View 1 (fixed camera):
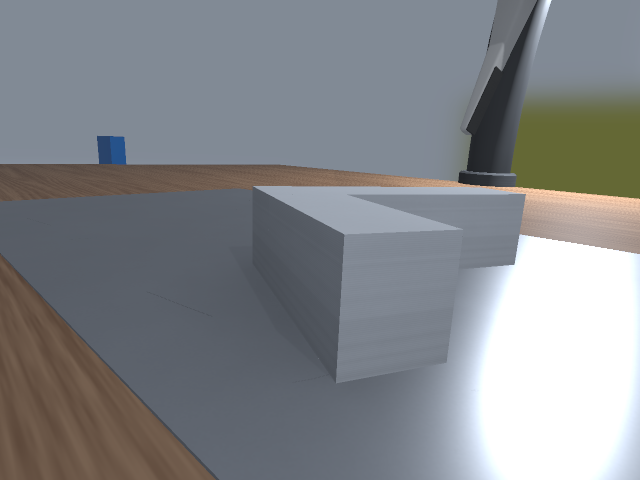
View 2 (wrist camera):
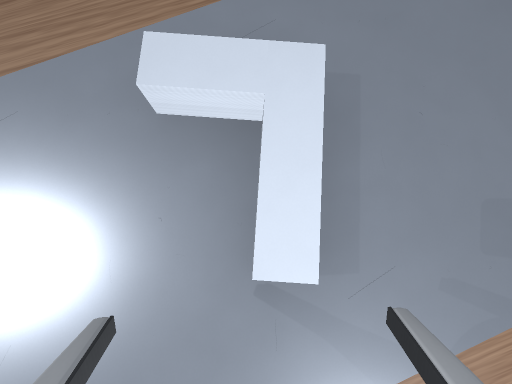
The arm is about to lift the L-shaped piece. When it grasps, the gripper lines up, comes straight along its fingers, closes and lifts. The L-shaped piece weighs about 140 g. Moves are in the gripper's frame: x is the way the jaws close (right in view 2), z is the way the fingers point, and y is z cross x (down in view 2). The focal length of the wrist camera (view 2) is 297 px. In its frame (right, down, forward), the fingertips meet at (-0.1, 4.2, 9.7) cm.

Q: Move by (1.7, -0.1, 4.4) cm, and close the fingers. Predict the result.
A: It's held firmly, and lifts cleanly.

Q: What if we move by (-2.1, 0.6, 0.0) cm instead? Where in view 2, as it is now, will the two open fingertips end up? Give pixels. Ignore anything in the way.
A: (52, 341) and (321, 332)

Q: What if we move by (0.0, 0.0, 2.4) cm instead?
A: (140, 282) and (360, 276)

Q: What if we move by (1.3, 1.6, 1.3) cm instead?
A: (171, 335) and (401, 327)
